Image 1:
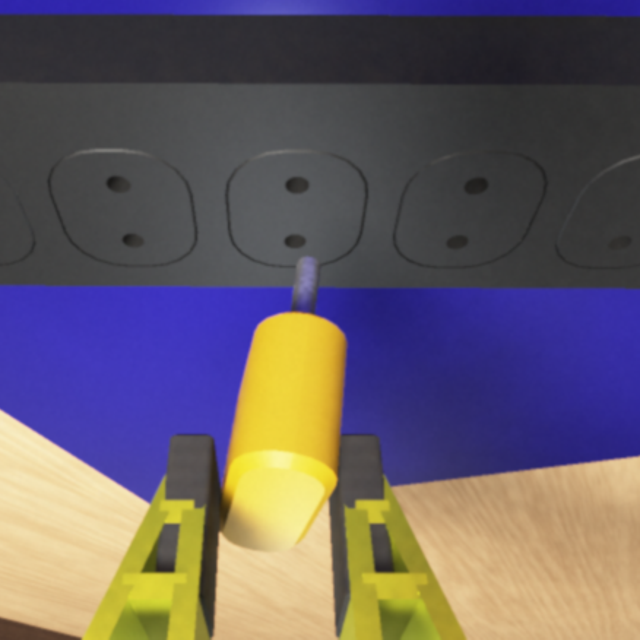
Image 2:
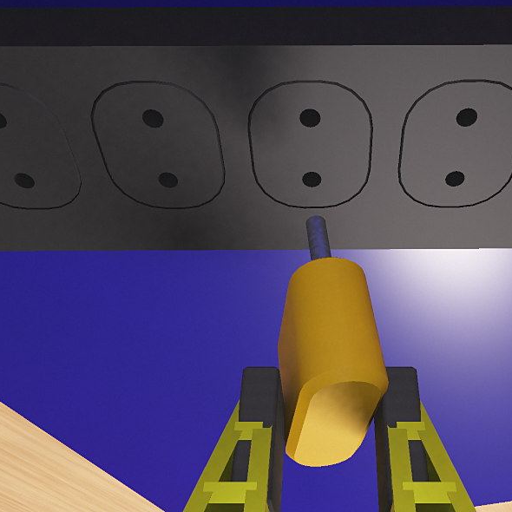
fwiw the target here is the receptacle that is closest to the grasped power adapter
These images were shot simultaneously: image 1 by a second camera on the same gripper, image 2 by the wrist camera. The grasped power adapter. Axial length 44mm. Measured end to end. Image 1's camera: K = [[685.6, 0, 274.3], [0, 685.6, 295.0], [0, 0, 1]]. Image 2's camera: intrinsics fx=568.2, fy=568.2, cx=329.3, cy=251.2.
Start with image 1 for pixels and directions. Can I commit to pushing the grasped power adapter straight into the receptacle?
Not yet. Swing the grasped power adapter's back end 6.8° right and 4.1° away from the camera, pivoting on its tip. Turn it 9.4° counterclockwise, as seen from its back end. Move the grasped power adapter 8.5 mm away from the camera. Then guide it straight in.
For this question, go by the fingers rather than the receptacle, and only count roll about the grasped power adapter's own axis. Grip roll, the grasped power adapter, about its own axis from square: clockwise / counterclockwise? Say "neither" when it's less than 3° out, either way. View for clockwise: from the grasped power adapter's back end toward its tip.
clockwise
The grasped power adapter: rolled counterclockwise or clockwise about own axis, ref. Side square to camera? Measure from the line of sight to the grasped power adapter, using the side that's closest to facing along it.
clockwise
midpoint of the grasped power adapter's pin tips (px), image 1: (299, 294)
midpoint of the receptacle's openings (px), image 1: (296, 214)
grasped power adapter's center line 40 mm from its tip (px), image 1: (272, 487)
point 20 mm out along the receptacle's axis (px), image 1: (297, 285)
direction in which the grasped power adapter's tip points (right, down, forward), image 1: [0.13, -0.77, 0.63]
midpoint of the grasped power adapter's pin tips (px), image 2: (309, 249)
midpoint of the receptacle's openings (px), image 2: (310, 150)
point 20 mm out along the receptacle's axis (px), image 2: (309, 198)
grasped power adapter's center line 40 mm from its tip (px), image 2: (331, 406)
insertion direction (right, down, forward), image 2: [-0.01, -0.70, 0.71]
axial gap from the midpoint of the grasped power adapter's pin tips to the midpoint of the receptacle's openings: 28.4 mm
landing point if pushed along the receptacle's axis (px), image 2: (311, 176)
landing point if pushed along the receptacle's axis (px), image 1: (297, 188)
